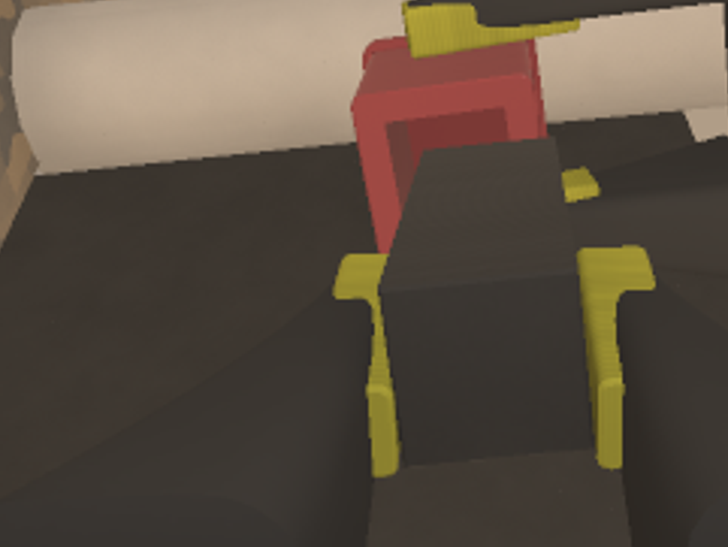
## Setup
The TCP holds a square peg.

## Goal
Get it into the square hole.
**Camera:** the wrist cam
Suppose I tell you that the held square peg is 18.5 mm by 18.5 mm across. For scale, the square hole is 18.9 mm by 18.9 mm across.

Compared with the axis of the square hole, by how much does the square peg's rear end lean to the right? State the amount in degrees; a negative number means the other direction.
-1

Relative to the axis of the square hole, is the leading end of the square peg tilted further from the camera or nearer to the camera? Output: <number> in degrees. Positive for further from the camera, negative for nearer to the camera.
6

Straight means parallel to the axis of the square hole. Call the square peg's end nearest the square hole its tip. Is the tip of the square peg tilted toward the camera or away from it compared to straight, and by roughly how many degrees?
Away from the camera, 6°

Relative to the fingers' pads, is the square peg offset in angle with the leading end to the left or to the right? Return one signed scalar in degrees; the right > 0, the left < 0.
1

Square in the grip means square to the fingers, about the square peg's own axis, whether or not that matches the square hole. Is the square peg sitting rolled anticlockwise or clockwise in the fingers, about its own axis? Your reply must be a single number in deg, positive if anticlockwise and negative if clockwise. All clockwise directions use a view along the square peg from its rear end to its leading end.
5

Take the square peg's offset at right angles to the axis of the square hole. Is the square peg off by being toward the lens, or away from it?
Toward the lens, 1.8 mm.

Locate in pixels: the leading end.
(496, 205)

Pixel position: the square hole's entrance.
(453, 170)

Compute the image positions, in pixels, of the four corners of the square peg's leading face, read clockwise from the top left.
(423, 149), (554, 135), (566, 259), (439, 272)

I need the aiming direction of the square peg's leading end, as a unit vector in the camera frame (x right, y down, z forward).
[-0.02, -0.24, 0.97]

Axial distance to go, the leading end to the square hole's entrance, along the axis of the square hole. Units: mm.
17.7 mm

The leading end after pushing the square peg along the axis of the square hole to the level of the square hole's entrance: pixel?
(495, 161)

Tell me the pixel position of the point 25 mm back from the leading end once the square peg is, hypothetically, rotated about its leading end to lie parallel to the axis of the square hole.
(497, 286)

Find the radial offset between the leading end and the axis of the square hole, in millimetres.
6.8
